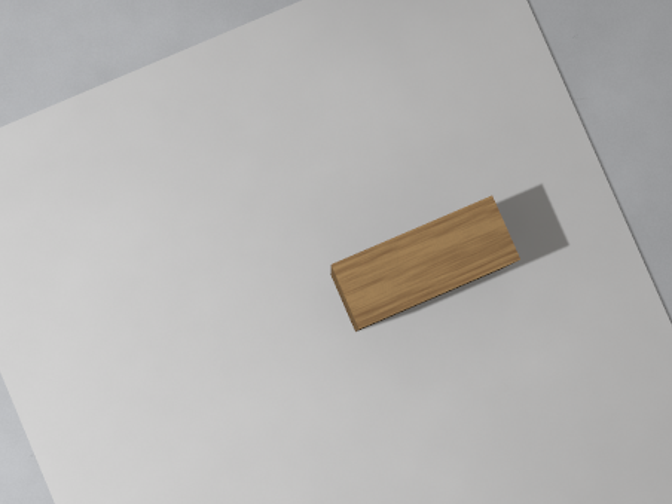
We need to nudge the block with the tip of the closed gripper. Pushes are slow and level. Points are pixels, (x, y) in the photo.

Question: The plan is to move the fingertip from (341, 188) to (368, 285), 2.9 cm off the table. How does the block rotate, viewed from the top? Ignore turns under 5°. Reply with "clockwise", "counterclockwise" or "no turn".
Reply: counterclockwise
